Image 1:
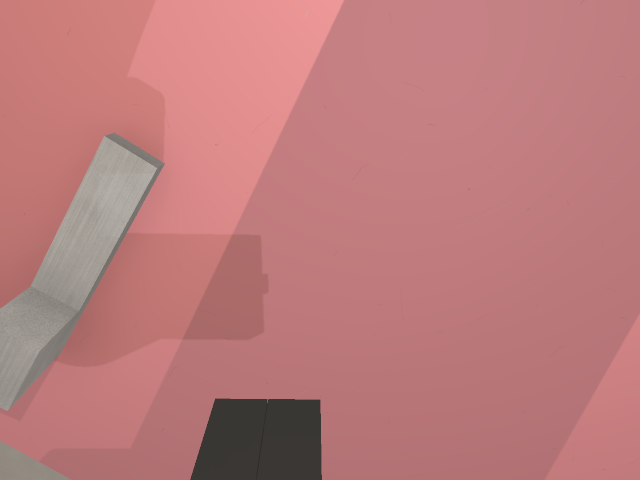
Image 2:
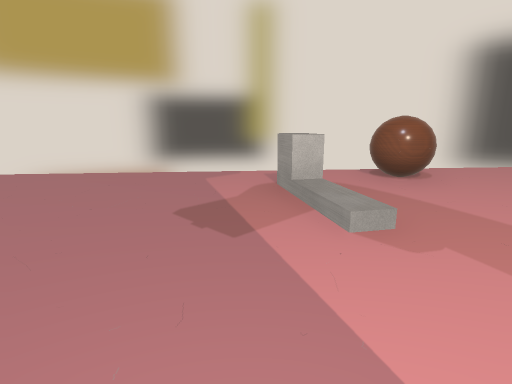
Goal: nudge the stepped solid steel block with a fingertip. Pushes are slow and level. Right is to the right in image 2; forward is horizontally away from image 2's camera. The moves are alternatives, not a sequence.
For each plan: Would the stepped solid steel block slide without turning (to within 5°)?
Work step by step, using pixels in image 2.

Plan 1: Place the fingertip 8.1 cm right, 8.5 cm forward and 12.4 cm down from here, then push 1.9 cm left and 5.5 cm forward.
Center of mass: (308, 172)
Path: (337, 159) to (300, 152)
Looking along the push, its line passes 0.2 cm left of the center of mass.
That leaves almost no lever to turn it.
Answer: Yes.

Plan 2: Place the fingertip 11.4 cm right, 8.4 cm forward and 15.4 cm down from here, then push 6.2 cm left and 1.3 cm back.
Center of mass: (308, 172)
Path: (379, 199) to (301, 203)
Looking along the push, its line passes 5.5 cm left of the center of mass.
Pushing on the left turns it clockwise.
Answer: No.

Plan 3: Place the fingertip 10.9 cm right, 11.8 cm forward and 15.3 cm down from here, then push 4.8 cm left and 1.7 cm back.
Center of mass: (308, 172)
Path: (357, 188) to (305, 193)
Looking along the push, its line passes 2.5 cm left of the center of mass.
Pushing on the left turns it clockwise.
Answer: No.

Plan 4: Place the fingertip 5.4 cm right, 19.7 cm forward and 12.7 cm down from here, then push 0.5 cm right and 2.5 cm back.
Center of mass: (308, 172)
Path: (285, 151) to (293, 153)
The line of the push goes through the center of mass.
That leaves almost no lever to turn it.
Answer: Yes.
